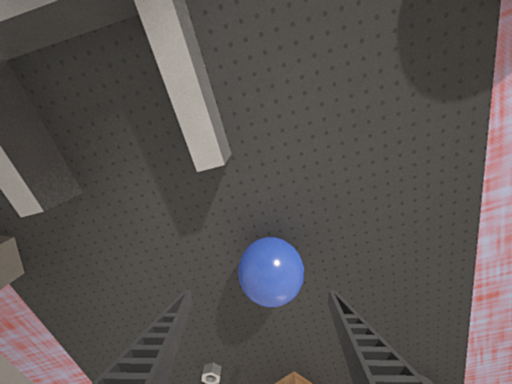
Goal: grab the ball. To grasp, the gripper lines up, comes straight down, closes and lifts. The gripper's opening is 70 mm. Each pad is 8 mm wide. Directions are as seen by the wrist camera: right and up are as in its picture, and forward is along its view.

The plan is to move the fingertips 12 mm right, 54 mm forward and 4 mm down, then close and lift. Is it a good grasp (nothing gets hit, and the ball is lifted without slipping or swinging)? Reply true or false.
true

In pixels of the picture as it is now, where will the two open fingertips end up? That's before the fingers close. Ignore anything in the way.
[228, 268] and [321, 268]

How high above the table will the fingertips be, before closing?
28 mm

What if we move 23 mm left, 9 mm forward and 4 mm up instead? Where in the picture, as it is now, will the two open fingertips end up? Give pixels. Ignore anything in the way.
[154, 281] and [280, 282]

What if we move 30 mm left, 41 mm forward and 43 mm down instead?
[165, 328] and [265, 329]

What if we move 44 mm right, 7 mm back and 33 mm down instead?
[278, 370] and [425, 372]

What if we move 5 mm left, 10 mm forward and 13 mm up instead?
[187, 263] and [312, 264]
